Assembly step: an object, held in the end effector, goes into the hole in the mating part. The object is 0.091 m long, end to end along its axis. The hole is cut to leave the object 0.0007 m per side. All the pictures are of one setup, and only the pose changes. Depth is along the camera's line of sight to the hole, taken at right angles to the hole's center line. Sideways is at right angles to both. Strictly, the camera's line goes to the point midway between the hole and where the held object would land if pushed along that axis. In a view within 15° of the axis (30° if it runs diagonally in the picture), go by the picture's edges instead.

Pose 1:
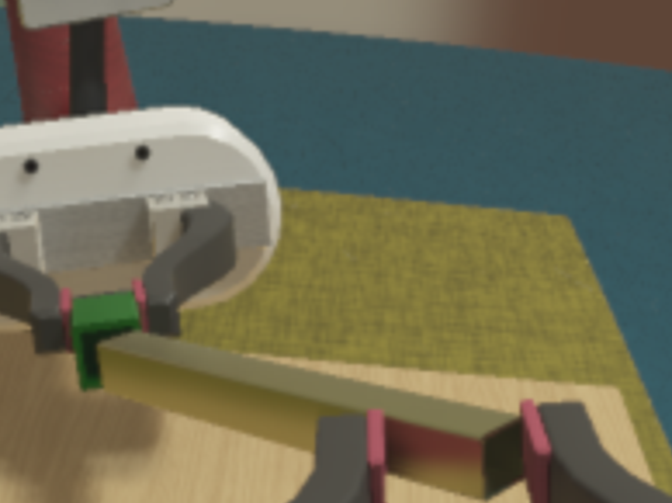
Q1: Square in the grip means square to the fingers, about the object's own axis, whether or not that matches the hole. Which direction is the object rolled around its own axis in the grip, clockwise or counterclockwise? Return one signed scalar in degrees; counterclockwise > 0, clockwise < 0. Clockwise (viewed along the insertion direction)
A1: 2.0

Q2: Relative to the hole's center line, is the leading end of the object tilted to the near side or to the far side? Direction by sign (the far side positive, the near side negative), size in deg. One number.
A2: 2.8

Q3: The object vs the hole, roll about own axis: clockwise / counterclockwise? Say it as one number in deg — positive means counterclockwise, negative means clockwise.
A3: 0.0

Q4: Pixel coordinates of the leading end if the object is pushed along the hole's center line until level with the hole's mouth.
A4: (116, 326)

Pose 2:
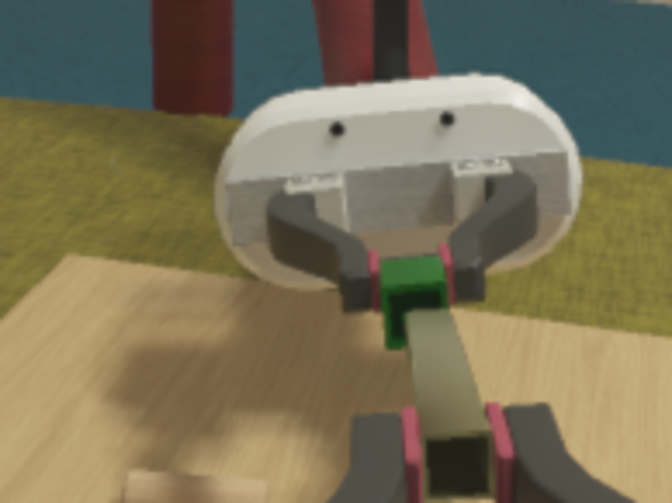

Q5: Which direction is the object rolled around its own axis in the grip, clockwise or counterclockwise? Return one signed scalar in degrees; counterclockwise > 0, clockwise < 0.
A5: 0.0

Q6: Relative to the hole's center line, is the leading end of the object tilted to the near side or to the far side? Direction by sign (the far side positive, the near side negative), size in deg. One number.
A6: 7.4

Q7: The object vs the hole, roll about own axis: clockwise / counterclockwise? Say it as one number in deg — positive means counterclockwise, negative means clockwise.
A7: -1.8

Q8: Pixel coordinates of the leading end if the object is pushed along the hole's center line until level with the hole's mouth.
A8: (425, 314)

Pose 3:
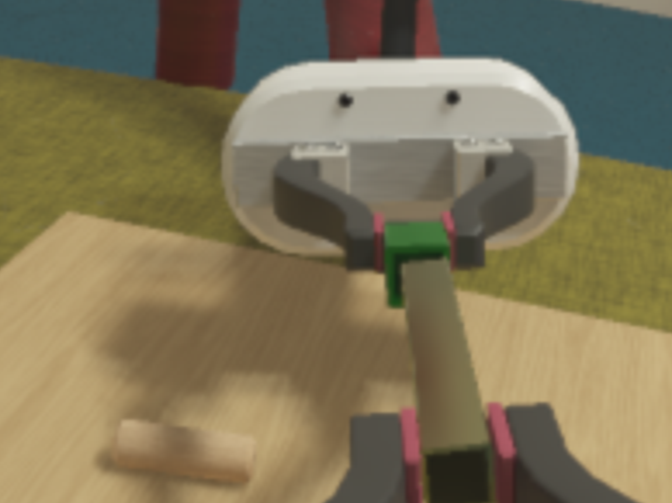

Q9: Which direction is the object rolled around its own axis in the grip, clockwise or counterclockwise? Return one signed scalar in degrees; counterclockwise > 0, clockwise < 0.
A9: 2.6

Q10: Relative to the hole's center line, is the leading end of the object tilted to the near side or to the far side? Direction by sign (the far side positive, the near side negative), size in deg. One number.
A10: 0.0

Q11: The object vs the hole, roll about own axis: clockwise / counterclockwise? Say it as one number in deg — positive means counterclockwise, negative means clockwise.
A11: 4.5

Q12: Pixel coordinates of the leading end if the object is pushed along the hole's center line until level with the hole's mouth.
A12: (420, 252)

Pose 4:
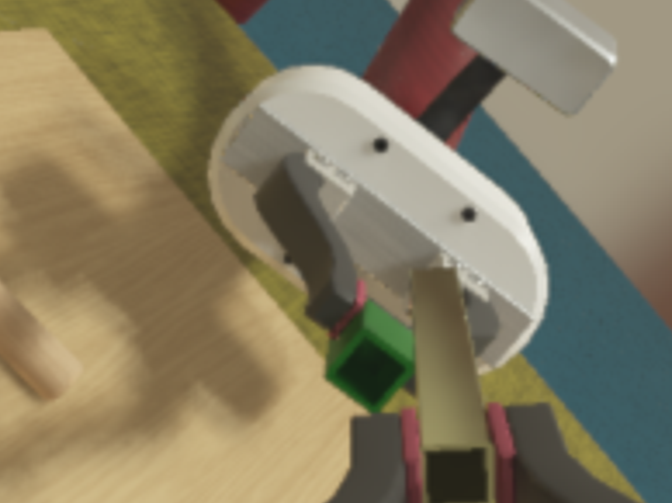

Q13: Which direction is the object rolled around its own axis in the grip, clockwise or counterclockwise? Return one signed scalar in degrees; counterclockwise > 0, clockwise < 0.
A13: 0.0

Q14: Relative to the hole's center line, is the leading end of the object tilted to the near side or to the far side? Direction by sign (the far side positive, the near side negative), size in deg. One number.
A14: 0.0

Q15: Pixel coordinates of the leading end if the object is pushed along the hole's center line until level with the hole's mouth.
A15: (434, 290)

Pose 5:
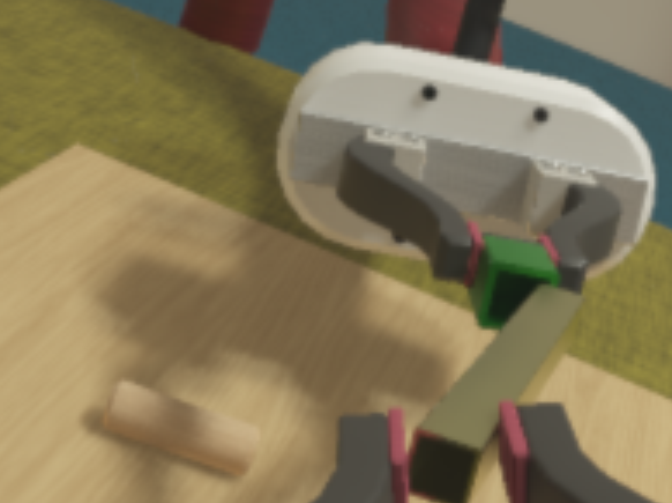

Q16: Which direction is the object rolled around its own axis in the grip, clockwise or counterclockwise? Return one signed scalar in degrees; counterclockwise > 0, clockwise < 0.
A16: -16.6

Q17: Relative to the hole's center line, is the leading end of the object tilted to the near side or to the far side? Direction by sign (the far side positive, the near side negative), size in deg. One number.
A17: 11.8

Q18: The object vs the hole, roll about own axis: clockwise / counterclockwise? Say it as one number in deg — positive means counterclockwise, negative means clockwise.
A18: -1.2

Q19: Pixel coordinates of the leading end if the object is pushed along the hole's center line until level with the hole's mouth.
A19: (555, 309)

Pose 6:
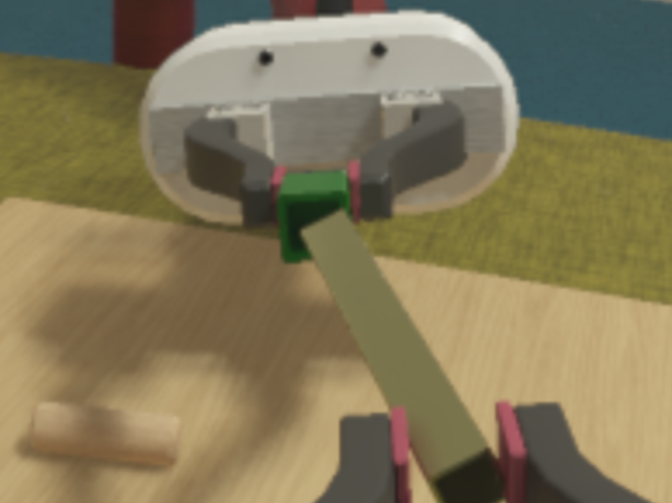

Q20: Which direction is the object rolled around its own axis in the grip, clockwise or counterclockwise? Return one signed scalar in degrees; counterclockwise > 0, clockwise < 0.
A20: 20.4

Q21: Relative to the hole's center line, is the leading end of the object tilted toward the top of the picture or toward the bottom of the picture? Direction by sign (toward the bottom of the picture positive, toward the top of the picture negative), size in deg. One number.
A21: -7.3

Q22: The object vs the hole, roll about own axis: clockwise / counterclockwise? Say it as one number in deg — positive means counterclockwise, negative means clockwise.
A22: 21.3

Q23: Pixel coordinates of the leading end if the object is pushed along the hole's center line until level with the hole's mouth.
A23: (332, 230)

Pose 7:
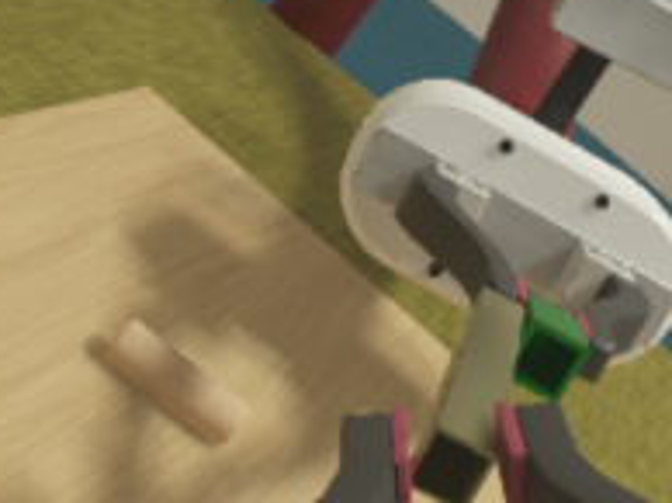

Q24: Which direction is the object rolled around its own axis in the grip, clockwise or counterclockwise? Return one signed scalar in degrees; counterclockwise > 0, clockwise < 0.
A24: -30.1

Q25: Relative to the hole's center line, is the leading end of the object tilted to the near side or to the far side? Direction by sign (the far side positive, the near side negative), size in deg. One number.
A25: 4.3

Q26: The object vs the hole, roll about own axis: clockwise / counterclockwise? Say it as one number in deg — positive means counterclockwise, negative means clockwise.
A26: 2.6

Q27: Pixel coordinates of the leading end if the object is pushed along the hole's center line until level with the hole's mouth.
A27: (492, 311)
